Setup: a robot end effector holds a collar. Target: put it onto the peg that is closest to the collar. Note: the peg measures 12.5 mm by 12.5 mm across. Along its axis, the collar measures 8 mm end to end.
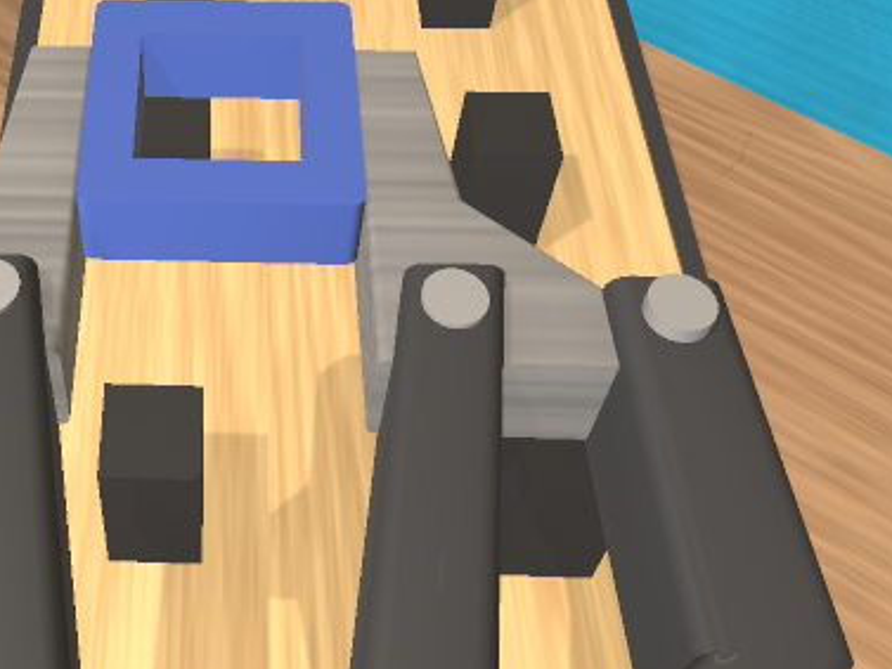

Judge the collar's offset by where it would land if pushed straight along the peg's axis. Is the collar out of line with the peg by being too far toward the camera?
Yes

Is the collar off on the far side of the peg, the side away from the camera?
No

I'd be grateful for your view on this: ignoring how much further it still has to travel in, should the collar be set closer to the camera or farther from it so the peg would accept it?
farther

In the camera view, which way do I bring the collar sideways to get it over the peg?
To the left
